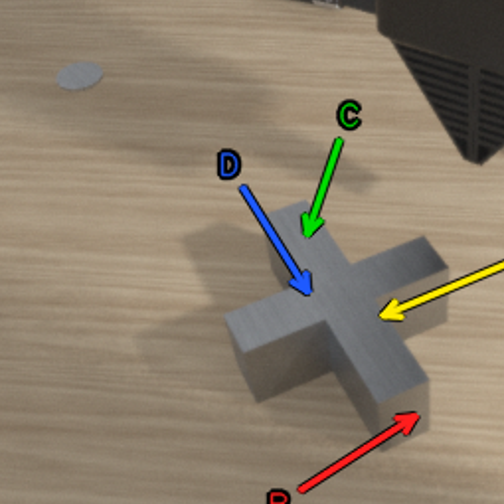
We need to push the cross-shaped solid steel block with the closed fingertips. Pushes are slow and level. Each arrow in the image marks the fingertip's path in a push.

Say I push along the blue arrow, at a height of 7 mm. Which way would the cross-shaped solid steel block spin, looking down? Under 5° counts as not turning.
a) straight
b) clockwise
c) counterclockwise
a
